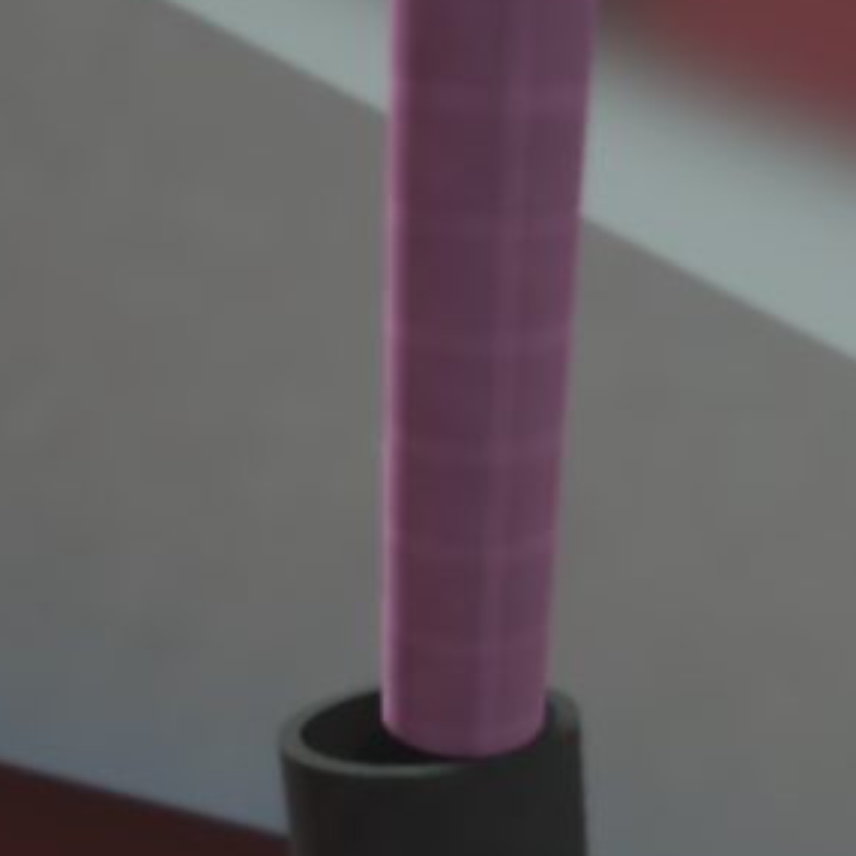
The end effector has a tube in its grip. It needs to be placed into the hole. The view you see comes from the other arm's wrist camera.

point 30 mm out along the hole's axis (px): (389, 275)
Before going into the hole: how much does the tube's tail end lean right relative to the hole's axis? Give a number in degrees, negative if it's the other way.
6
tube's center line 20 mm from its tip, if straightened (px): (438, 412)
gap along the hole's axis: 1.4 mm
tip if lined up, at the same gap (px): (426, 701)
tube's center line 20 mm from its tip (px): (475, 426)
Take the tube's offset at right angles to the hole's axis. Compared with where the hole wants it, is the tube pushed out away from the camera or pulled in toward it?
Pulled in
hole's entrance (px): (428, 720)
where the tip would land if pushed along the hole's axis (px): (464, 732)
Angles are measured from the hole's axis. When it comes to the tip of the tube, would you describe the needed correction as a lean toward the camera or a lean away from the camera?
Toward
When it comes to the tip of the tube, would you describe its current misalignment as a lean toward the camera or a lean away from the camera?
Away
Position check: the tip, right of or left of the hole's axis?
right
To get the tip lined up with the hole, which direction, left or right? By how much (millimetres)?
2.4 mm left
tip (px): (462, 713)
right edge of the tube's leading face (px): (542, 713)
